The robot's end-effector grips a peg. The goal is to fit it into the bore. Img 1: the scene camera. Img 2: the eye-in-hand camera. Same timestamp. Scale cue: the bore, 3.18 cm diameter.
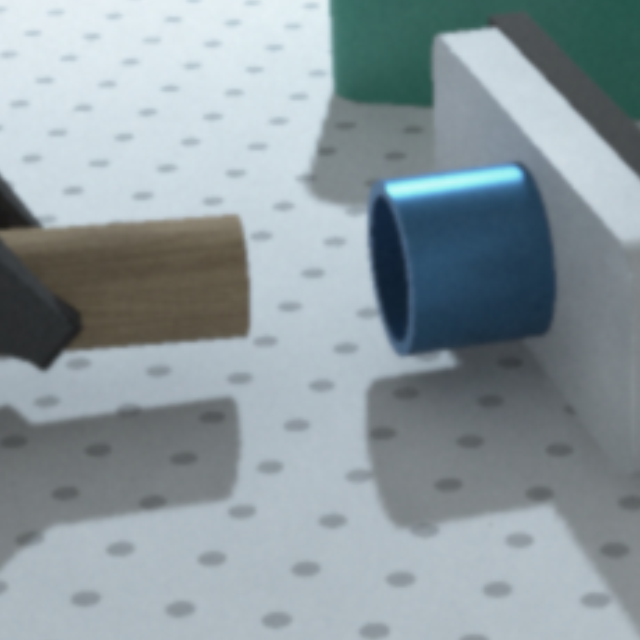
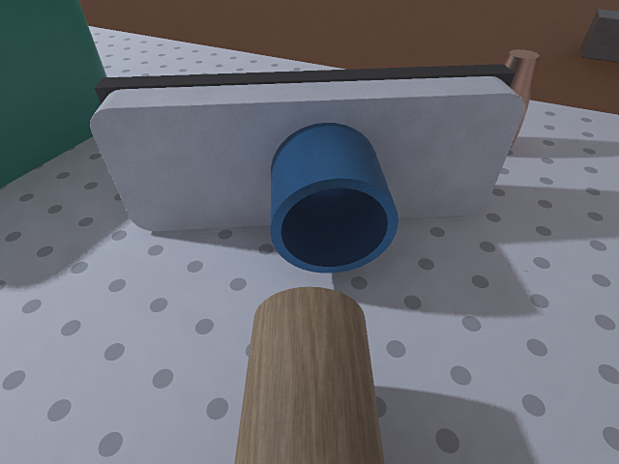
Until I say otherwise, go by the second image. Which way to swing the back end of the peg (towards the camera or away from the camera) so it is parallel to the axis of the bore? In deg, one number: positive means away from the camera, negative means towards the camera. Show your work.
If it were straight, the peg would be seen about 57° from end-on
It's seen about 55° from end-on
Its back end leans 57 - 55 = 2° towards the camera, so its tip points away from the camera
So: 2

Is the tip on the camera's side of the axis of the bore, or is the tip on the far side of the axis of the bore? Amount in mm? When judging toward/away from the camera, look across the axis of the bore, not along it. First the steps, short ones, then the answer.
The second image: tip at x=309, y=323, bore at x=334, y=231
The first image: tip at x=241, y=275, bore at x=389, y=268
Let g be the gap along the axis, d the offset away from the second image's camera, and s the offset to the right in the second image
s ≈ -9.7 mm
In the second image it looks 20.7 mm out along the axis: 0.69 g + 0.72 d + 0.04 s = 20.7
In the first image it looks -3.0 mm across the axis (down is positive): 0.94 d + 0.33 s = -3.0
Solving: g = 30.3 mm, d = 0.2 mm
So: far side, 0.2 mm

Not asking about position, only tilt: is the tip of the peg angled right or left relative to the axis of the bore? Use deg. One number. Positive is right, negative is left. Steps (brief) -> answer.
Tip at x=309, y=323
20 mm back along its center line: x=309, y=407
If it were straight, that would be at x=316, y=408
The difference has a component of 6.5 px left
At about 4.99 px/mm, that's 6.5 / 4.99 = 1.3 mm
Its back end leans asin(1.3 / 20) = 4° that way, so its tip points right
So: 4

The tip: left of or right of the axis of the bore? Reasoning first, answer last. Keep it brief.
Tip at x=309, y=323, bore at x=334, y=231
Gap along the axis ≈ 30.3 mm
Pushed straight in, it lands at x=302, y=235
Its miss has a component of 32.4 px left
Scale that way ≈ 3.36 px/mm
Offset = 32.4 / 3.36 = 9.6 mm
So: left

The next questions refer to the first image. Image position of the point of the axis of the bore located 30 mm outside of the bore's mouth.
x=252, y=288

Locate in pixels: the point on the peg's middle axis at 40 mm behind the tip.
x=53, y=290

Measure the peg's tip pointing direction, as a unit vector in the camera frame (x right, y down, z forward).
[0.98, -0.07, 0.19]

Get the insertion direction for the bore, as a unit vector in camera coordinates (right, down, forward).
[0.96, -0.13, 0.24]

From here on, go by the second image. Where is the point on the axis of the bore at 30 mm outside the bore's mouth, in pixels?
x=349, y=316

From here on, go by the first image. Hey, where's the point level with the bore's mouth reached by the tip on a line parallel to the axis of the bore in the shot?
x=378, y=256
